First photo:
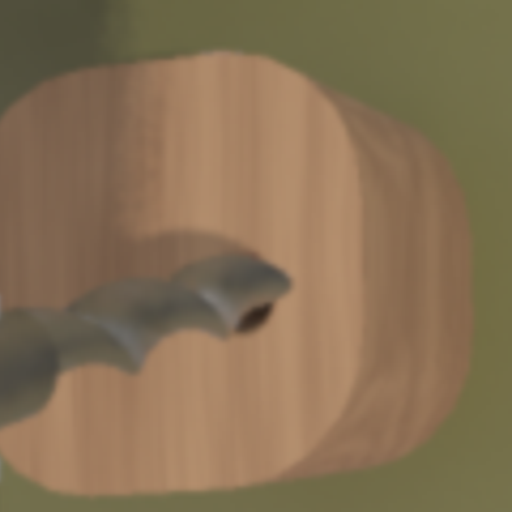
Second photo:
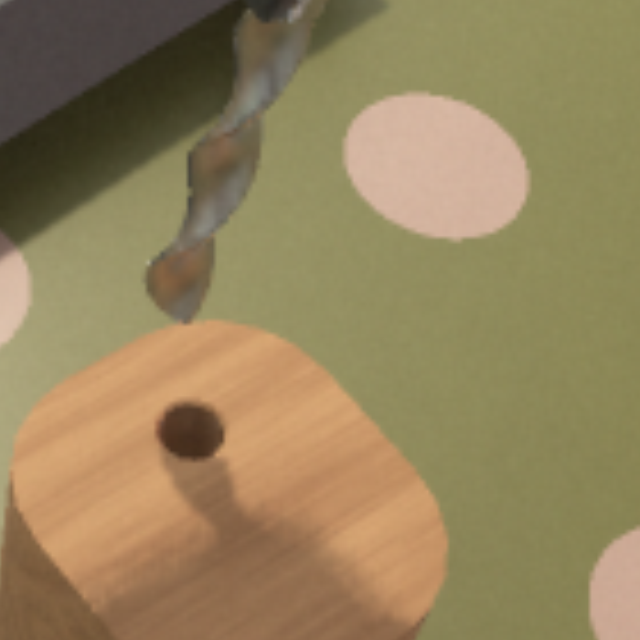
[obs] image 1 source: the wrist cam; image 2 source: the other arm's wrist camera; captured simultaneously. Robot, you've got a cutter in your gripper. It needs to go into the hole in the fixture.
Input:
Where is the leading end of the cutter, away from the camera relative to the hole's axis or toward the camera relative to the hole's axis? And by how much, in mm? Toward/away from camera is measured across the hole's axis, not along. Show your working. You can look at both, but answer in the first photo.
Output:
The first photo: leading end at (258, 286), hole at (239, 293)
The second photo: leading end at (168, 301), hole at (192, 430)
Let g be the gap along the axis, d the offset away from the first photo's camera, and s the offset downward in the first photo
s ≈ -0.6 mm
In the first photo it looks -1.2 mm out along the axis: 0.4 g + 0.92 d + 0.01 s = -1.2
In the second photo it looks 9.5 mm out along the axis: 0.56 g - 0.64 d + 0.53 s = 9.5
Solving: g = 10.7 mm, d = -6.0 mm
Answer: Toward, 6.0 mm
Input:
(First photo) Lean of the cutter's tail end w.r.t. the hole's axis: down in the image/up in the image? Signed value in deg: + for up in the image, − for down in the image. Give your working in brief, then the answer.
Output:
Leading end at (258, 286)
30 mm back along its center line: (38, 356)
If it were straight, that would be at (38, 255)
The difference has a component of 100.0 px down in the image
At about 21.09 px/mm, that's 100.0 / 21.09 = 4.7 mm
Its tail end leans asin(4.7 / 30) = 9° that way, so its leading end points up in the image
Answer: -9
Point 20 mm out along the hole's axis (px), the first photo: (116, 277)
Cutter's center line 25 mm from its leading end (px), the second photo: (257, 74)
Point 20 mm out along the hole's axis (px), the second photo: (228, 284)
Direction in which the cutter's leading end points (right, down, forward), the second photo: [-0.17, 0.49, 0.86]
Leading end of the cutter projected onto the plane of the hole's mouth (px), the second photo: (152, 377)
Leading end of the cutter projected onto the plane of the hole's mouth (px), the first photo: (314, 294)
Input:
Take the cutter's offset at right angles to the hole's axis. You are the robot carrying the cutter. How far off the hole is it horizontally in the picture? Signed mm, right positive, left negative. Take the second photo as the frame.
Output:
-4.1 mm
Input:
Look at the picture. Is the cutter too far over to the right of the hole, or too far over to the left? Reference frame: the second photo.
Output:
left
